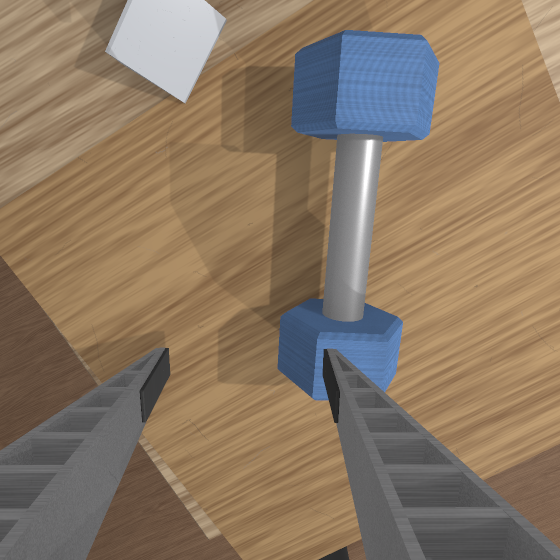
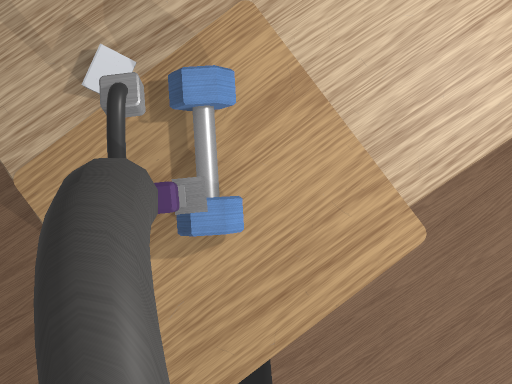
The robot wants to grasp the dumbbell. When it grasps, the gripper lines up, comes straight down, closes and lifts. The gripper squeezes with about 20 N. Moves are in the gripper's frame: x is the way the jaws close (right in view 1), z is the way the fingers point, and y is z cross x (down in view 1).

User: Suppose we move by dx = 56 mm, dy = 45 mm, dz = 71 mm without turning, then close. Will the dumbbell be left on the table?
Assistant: Yes.

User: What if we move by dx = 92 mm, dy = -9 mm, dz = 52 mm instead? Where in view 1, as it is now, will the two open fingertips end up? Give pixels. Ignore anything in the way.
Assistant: (361, 303) and (479, 304)

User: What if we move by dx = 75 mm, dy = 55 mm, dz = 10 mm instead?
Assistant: (336, 456) and (468, 456)
